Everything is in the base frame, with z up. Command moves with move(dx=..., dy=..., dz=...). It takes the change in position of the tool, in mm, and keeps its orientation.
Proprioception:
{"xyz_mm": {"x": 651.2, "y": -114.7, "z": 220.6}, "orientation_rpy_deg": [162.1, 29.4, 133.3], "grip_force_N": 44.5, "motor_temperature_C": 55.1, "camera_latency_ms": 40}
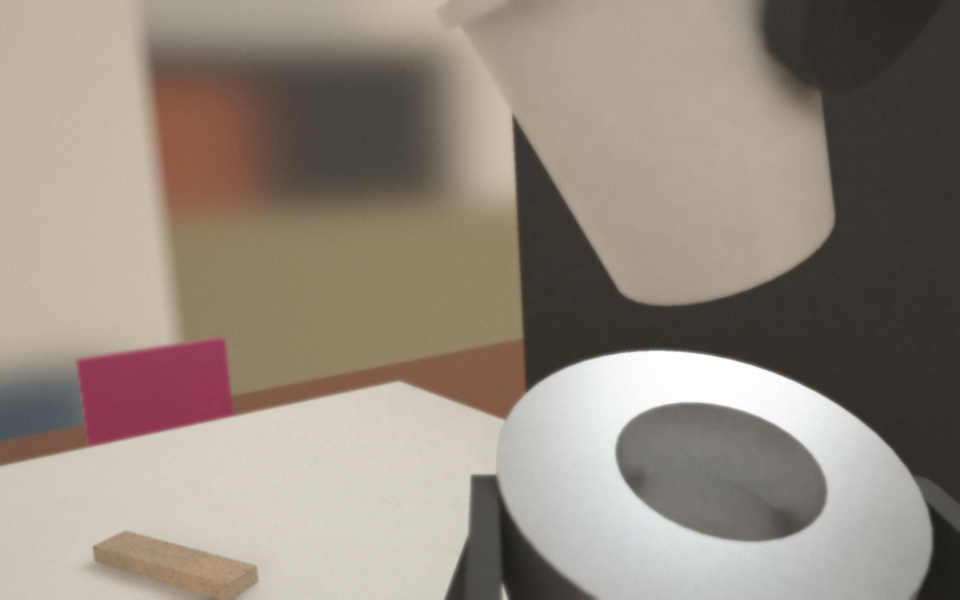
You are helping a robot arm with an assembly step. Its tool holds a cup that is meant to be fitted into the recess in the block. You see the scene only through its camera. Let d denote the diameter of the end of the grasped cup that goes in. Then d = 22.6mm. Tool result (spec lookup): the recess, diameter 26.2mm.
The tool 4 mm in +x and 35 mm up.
move(dx=4.0, dy=0.0, dz=35.0)
